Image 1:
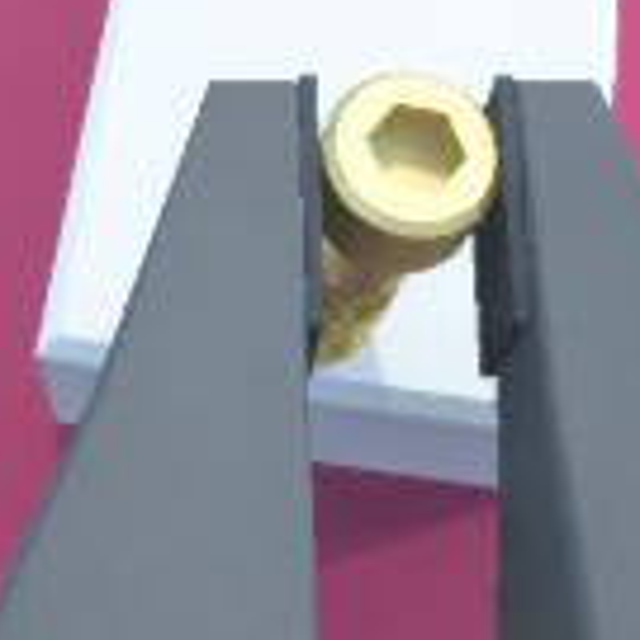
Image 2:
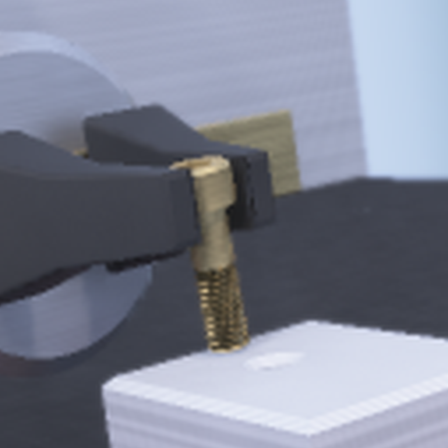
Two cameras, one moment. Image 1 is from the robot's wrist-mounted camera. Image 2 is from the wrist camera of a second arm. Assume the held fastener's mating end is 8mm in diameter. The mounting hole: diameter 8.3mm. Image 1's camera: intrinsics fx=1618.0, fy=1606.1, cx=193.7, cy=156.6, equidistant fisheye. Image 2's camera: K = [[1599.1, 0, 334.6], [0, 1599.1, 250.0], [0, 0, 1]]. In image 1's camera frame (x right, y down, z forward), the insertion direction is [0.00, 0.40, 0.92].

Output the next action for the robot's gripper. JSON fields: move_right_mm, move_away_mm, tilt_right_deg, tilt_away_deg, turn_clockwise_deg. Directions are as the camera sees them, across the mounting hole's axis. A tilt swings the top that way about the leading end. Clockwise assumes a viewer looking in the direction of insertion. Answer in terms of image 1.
{"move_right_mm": -0.2, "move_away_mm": 15.8, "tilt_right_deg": -5, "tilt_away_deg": -3, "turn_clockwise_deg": 0}
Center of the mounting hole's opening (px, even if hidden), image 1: [363, 163]
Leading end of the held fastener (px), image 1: [326, 322]
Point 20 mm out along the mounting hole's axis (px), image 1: [387, 62]
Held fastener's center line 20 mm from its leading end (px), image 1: [373, 232]
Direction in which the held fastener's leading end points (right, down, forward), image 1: [-0.10, 0.43, 0.90]
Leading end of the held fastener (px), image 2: [229, 346]
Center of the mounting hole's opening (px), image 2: [275, 361]
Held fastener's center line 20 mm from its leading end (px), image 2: [209, 242]
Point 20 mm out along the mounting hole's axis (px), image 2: [260, 249]
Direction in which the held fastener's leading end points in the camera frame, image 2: [0.16, 0.95, 0.26]
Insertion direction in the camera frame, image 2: [0.12, 0.98, 0.16]
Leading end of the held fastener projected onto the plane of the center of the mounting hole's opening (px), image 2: [230, 350]
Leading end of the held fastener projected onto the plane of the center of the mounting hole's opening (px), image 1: [325, 325]
